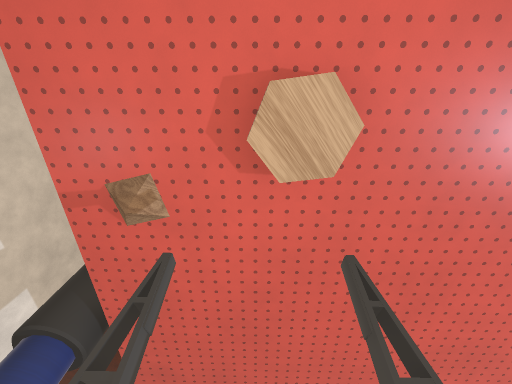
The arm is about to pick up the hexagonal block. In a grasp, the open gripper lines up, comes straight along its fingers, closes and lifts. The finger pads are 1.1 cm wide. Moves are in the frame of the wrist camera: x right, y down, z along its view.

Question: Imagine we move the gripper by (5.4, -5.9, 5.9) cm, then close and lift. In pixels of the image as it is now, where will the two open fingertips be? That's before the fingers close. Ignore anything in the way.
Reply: (261, 170) and (378, 171)

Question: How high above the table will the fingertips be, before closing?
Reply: 0.5 cm

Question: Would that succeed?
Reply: No.

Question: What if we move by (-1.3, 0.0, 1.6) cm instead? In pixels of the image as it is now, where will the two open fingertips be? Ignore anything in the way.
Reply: (164, 250) and (314, 252)

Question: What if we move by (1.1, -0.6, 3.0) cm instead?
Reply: (203, 238) and (341, 240)
